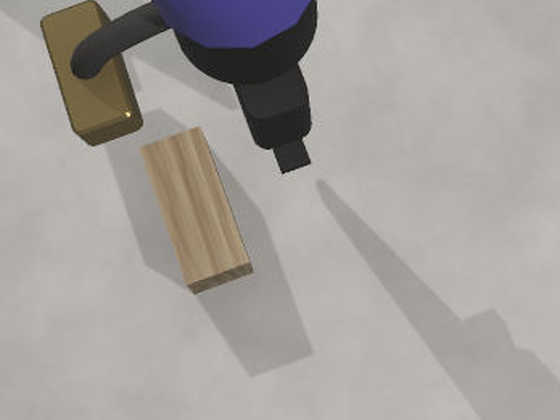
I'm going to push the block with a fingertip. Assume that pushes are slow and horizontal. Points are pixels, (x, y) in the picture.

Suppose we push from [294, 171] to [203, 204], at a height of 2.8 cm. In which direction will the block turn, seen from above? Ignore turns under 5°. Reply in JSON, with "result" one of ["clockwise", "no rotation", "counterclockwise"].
{"result": "no rotation"}
